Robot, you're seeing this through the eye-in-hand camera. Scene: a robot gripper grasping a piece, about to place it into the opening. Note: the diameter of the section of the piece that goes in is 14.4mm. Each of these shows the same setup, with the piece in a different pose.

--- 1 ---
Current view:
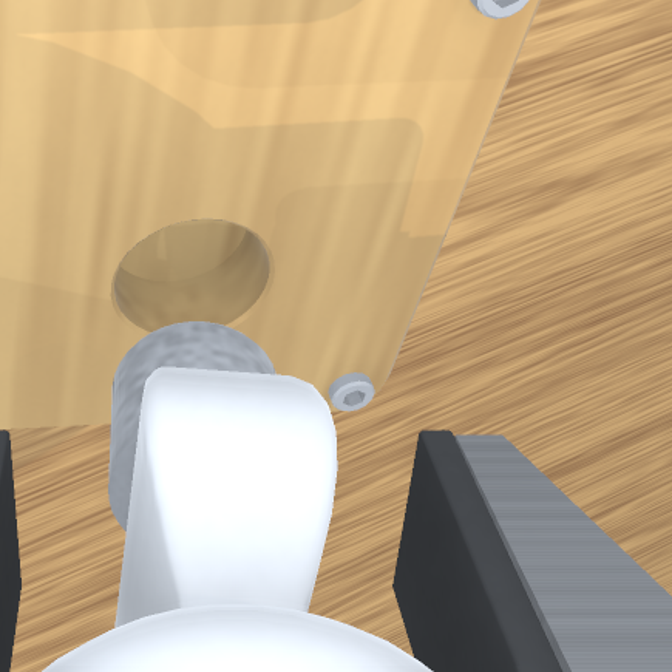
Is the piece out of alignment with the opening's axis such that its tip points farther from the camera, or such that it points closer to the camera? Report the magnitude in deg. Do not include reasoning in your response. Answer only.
farther, 11 deg
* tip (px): [194, 385]
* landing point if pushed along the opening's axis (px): [169, 287]

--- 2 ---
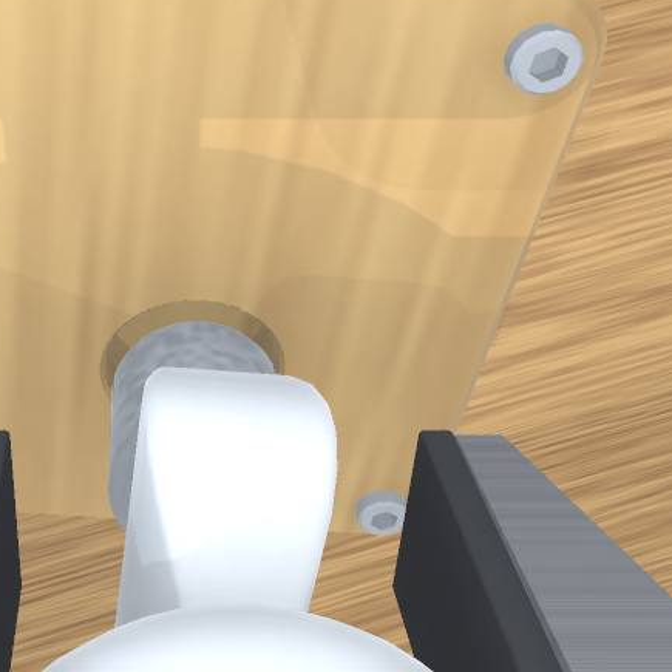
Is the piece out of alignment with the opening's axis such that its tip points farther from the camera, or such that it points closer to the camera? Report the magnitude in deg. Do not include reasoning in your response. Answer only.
farther, 5 deg
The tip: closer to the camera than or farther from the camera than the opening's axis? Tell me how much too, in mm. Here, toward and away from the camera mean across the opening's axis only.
closer, 0.5 mm
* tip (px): [194, 385]
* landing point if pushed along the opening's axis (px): [193, 367]

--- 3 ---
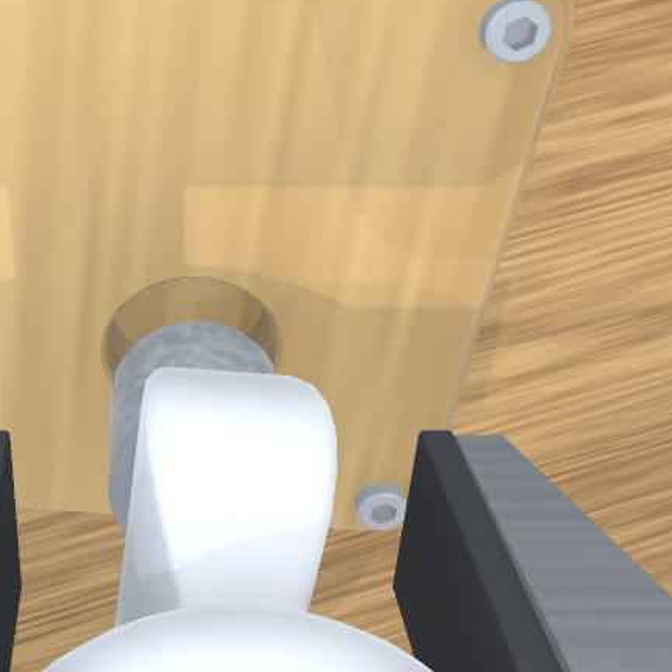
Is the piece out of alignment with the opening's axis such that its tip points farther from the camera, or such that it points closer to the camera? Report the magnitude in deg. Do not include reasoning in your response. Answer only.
0 deg
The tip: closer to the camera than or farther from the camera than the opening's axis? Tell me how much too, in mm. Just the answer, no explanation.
0.0 mm
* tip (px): [194, 385]
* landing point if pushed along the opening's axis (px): [191, 352]

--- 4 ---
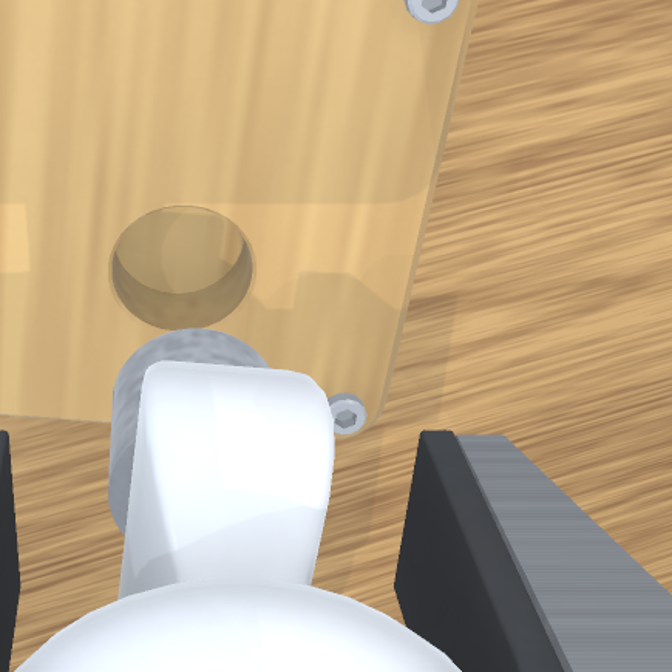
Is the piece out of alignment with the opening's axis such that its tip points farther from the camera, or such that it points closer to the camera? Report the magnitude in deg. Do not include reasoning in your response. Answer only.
0 deg
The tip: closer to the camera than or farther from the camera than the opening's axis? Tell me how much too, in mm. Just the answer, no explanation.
closer, 0.2 mm
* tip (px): [194, 394]
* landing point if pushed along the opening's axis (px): [182, 270]
